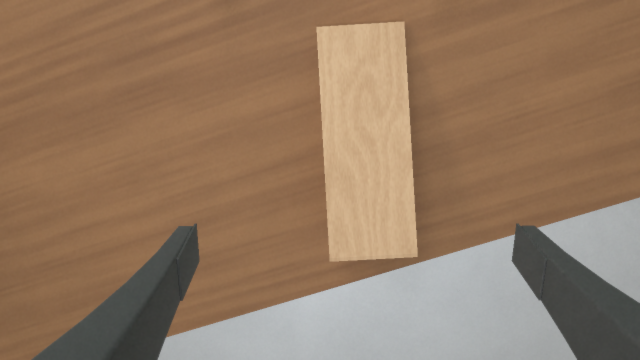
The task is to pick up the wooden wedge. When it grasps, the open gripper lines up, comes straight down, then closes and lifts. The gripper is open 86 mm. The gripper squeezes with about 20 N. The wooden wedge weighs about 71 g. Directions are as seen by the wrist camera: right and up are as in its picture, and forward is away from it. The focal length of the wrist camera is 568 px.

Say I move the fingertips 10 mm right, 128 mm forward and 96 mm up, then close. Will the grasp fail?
Yes
